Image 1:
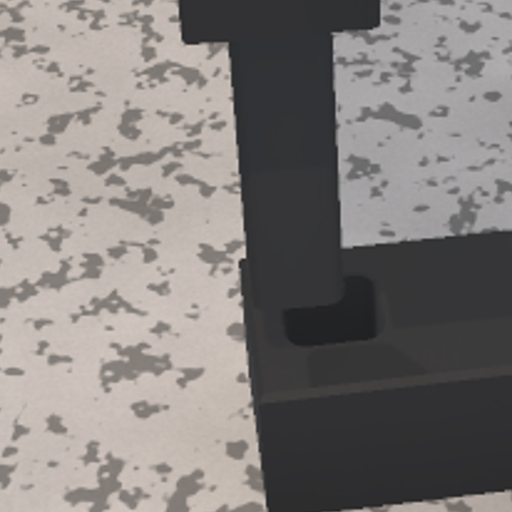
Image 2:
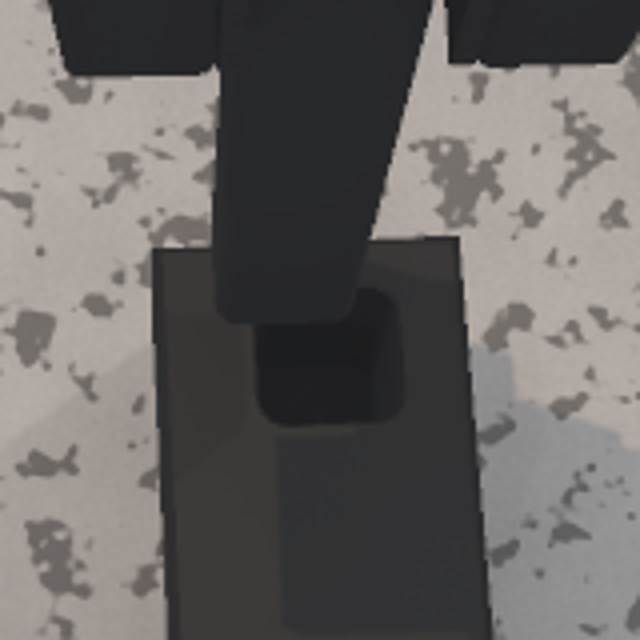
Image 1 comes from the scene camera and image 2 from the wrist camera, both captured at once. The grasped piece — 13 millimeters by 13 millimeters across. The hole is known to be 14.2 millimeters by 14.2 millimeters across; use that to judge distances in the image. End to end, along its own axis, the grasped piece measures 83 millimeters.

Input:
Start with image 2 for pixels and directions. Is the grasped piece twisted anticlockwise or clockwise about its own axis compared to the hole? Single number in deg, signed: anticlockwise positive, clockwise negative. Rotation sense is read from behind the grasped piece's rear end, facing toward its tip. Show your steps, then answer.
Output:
Across its tip, its midline runs from (212, 260) to (351, 256)
Matched to the hole, that would run from (212, 261) to (351, 255)
So it's rolled about 1° clockwise
Answer: -1
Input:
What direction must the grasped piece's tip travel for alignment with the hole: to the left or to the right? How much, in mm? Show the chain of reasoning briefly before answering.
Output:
Tip at (282, 258), hole at (328, 354)
Gap along the axis ≈ 11.5 mm
Pushed straight in, it lands at (274, 305)
Its miss has a component of 62.0 px to the left
Scale that way ≈ 10.05 px/mm
Offset = 62.0 / 10.05 = 6.2 mm
Answer: 6.2 mm right
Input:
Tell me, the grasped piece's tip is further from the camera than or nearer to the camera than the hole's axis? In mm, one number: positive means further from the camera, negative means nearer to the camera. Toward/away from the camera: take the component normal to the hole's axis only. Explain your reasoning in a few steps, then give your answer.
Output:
Image 2: tip at (282, 258), hole at (328, 354)
Image 1: tip at (295, 276), hole at (331, 308)
Let g be the gap along the axis, d the offset away from image 2's camera, and s the offset to the right in image 2
s ≈ -6.2 mm
In image 2 it looks 7.7 mm out along the axis: 0.37 g + 0.93 d + 0.04 s = 7.7
In image 1 it looks 4.7 mm out along the axis: 0.73 g + 0.11 d + 0.67 s = 4.7
Solving: g = 11.5 mm, d = 4.0 mm
Answer: 4.0
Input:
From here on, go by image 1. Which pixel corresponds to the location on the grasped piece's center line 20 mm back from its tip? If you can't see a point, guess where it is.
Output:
(287, 167)
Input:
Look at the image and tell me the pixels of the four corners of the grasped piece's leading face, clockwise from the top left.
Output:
(245, 251), (335, 242), (345, 303), (252, 312)
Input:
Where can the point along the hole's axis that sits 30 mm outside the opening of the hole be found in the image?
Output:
(323, 149)
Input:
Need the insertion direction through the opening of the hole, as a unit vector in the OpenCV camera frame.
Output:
[0.00, 0.74, 0.67]
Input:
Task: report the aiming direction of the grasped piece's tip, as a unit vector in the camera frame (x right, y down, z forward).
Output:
[0.00, 0.74, 0.67]
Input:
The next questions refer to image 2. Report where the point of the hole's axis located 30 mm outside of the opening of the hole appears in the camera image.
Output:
(360, 224)
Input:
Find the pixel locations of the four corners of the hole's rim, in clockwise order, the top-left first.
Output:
(252, 290), (394, 284), (404, 419), (260, 425)
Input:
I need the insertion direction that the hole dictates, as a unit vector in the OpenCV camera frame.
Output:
[0.00, 0.21, 0.98]
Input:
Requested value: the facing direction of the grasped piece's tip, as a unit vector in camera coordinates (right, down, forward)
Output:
[0.00, 0.21, 0.98]
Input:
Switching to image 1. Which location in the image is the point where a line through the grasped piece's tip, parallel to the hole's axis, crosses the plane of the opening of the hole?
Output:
(298, 335)
